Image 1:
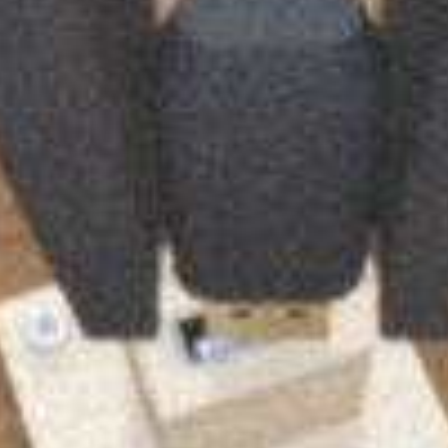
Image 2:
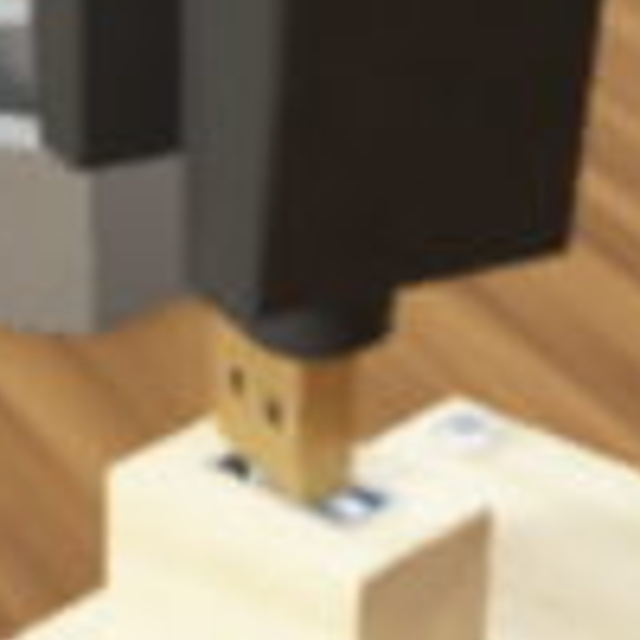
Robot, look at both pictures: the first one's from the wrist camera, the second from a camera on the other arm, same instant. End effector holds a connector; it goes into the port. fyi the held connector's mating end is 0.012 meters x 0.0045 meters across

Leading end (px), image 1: [268, 321]
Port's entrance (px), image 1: [241, 322]
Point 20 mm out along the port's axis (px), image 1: [238, 212]
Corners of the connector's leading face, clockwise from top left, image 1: [208, 302], [329, 302], [330, 342], [207, 342]
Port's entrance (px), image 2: [300, 483]
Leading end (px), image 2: [283, 464]
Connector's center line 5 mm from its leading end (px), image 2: [284, 399]
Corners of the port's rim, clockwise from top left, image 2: [207, 465], [255, 440], [394, 500], [347, 527]
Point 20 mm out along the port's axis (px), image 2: [306, 213]
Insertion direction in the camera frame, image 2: [-0.05, 0.83, 0.55]
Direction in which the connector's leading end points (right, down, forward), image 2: [-0.05, 0.83, 0.55]
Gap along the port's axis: 0 mm
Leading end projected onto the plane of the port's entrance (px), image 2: [283, 466]
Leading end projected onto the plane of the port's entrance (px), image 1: [268, 322]

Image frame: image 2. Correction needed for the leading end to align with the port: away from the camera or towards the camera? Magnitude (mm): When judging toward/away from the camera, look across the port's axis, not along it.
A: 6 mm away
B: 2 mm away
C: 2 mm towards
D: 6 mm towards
C

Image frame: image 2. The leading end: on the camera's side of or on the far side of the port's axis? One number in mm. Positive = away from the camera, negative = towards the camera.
+2

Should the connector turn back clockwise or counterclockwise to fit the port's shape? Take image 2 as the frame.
counterclockwise

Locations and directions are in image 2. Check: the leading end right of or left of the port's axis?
Left

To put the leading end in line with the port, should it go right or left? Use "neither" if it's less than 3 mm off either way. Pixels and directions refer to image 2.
neither

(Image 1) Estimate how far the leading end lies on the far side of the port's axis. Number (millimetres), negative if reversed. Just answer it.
0

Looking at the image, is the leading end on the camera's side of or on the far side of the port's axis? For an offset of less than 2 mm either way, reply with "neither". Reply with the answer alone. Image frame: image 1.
neither
